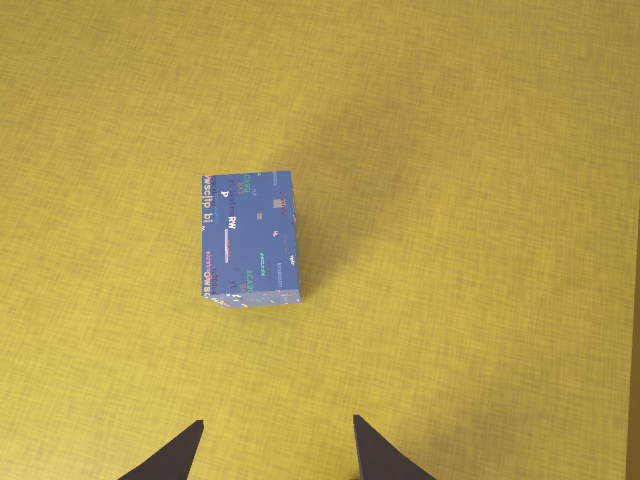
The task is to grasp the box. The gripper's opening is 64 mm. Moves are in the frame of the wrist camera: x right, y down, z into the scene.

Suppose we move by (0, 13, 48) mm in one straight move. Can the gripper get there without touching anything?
Yes

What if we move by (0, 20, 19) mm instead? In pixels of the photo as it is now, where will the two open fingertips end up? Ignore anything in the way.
(214, 448) and (349, 444)

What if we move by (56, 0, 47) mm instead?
(332, 384) and (449, 380)
